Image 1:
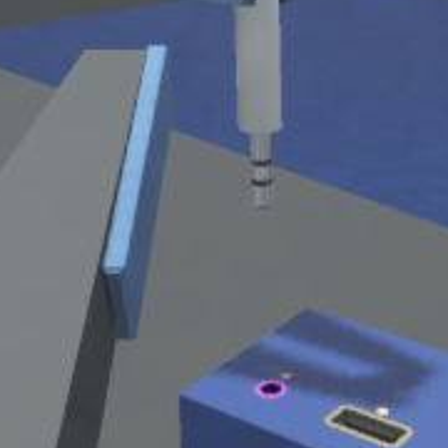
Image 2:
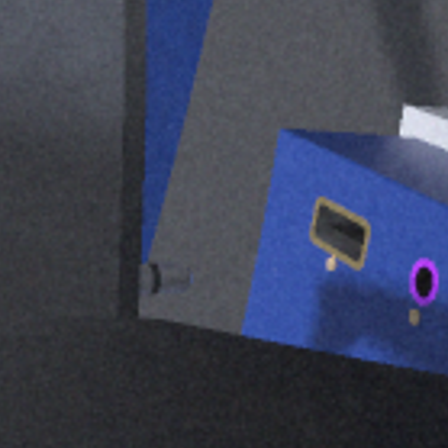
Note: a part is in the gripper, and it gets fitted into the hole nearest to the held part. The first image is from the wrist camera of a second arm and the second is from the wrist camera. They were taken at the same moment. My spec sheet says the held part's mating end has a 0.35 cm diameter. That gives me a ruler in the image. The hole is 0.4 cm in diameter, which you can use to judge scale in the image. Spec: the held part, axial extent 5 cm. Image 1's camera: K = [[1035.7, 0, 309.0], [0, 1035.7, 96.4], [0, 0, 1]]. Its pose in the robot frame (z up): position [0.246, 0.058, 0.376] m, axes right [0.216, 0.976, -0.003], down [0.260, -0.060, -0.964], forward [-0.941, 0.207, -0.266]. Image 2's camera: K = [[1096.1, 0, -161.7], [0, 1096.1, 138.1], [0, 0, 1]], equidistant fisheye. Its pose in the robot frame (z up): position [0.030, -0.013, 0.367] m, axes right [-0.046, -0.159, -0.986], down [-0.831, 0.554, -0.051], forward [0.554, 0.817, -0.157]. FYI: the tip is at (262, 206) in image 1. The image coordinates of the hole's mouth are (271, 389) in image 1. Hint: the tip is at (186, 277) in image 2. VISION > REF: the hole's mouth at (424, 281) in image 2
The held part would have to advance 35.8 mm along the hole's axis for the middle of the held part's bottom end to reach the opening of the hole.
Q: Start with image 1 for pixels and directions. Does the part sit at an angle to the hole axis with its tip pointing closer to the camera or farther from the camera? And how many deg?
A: Closer, 3°

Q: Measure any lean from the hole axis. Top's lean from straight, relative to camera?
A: 3° away from the camera.
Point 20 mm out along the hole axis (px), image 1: (269, 289)
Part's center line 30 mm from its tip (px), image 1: (257, 34)
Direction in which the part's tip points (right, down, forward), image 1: [0.02, 0.98, 0.21]
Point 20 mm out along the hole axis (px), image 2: (298, 283)
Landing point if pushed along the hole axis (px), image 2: (428, 276)
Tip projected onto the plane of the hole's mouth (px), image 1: (265, 390)
